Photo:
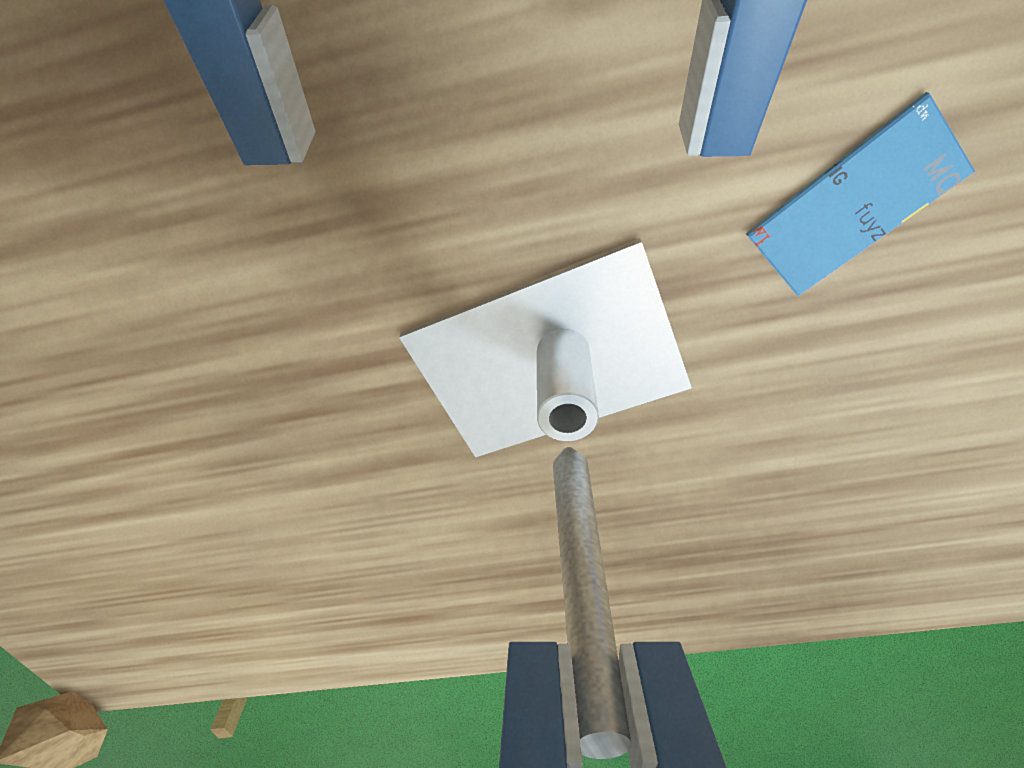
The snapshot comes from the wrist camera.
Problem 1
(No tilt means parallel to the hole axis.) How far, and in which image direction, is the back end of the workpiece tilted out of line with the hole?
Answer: 2° to the right
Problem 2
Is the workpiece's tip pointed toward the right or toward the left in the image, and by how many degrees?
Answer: Toward the left, 2°
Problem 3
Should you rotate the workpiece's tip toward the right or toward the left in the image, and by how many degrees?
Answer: Toward the right, 2°
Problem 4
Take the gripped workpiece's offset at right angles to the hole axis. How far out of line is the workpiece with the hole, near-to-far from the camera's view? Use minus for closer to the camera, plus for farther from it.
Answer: +4 mm
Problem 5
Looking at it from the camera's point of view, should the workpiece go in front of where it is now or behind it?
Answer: front
